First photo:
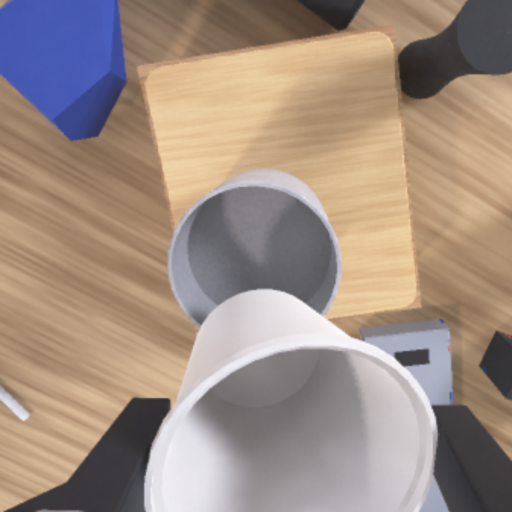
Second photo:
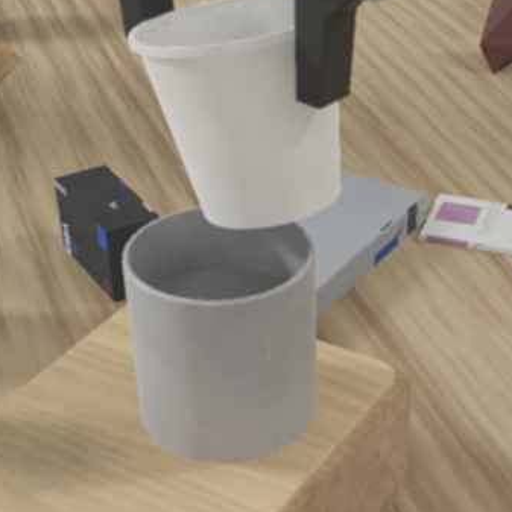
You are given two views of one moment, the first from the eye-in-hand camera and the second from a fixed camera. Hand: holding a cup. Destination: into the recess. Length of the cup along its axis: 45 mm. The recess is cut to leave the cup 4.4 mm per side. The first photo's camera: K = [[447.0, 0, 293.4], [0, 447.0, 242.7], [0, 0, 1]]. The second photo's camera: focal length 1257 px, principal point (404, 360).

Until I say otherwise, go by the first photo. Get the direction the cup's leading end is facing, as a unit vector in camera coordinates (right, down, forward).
[-0.22, -0.23, 0.95]
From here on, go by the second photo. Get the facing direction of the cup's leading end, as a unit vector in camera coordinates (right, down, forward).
[0.14, 0.87, 0.47]
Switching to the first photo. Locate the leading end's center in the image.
(260, 350)
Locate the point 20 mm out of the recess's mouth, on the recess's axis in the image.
(247, 295)
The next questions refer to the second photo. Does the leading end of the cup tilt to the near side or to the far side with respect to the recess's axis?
near side
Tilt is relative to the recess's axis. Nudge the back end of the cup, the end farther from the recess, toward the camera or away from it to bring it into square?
Toward the camera
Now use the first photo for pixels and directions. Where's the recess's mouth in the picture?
(254, 269)
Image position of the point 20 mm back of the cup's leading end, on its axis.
(274, 393)
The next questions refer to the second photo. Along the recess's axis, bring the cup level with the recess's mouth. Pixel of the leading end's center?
(273, 214)
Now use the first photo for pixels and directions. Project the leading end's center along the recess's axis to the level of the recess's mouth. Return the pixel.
(261, 344)
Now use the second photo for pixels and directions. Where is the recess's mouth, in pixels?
(219, 250)
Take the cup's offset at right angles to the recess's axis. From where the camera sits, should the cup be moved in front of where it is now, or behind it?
in front
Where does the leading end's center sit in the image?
(272, 201)
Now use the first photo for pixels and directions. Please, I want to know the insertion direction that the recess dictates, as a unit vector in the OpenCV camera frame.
[-0.01, -0.23, 0.97]
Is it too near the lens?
No
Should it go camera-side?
Yes.
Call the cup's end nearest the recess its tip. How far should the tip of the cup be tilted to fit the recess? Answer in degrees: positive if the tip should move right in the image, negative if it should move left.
+12°
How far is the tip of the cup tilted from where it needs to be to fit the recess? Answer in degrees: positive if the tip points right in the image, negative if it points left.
-12°
